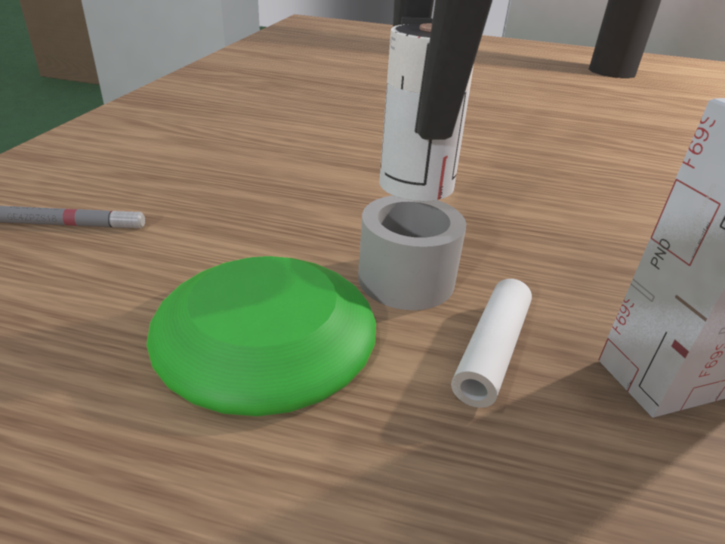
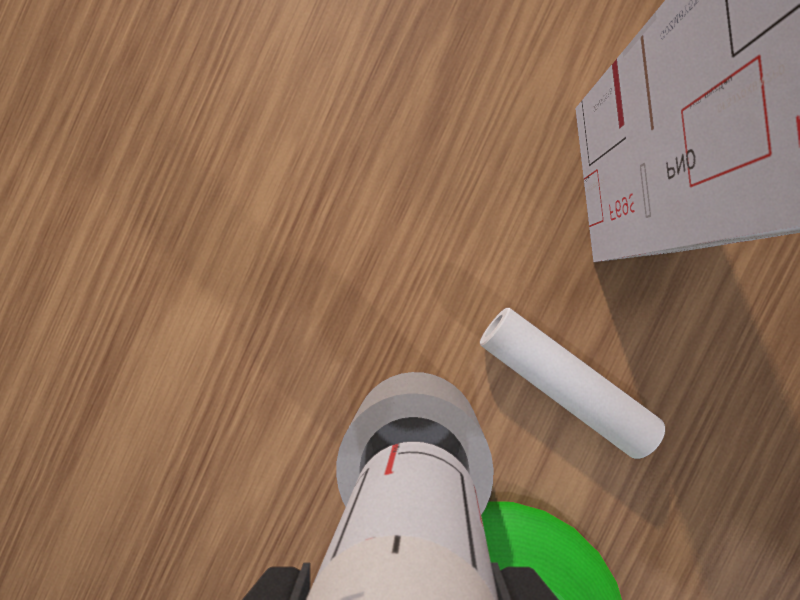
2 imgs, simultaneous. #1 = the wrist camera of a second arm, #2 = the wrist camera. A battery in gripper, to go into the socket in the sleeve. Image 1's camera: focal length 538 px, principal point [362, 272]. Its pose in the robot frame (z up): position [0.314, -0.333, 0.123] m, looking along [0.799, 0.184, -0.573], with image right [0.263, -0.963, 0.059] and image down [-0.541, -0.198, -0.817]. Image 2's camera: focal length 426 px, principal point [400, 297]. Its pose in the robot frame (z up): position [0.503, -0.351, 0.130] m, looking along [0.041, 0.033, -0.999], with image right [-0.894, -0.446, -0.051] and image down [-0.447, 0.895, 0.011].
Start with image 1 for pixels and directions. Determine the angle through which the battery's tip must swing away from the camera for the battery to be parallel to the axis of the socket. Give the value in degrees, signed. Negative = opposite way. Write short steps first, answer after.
If it were straight, the battery would be seen about 65° from end-on
It's seen about 66° from end-on
Its back end leans 66 - 65 = 1° away from the camera, so its tip points toward the camera
Final answer: 1
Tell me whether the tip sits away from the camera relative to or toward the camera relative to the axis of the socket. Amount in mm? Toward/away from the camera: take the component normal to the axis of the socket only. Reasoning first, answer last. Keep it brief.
Image 1: tip at [416, 185], socket at [414, 218]
Image 2: tip at [415, 502], socket at [414, 471]
Let g be the gap along the axis, d the offset away from image 1's camera, and s the offset to the right in image 1
s ≈ -0.6 mm
In image 1 it looks 11.5 mm out along the axis: 0.88 g + 0.48 d = 11.5
In image 2 it looks 0.5 mm across the axis (right is positive): -0.96 d + 0.29 s = 0.5
Solving: g = 13.5 mm, d = -0.7 mm
Final answer: toward, 0.7 mm
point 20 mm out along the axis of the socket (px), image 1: [420, 167]
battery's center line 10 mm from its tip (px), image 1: [419, 158]
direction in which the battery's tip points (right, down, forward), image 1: [-0.05, 0.84, 0.55]
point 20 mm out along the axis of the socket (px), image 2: [412, 514]
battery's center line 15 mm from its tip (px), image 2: [410, 544]
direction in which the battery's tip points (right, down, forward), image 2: [0.08, -0.01, 1.00]
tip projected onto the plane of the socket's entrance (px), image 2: [416, 475]
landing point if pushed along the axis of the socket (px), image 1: [412, 219]
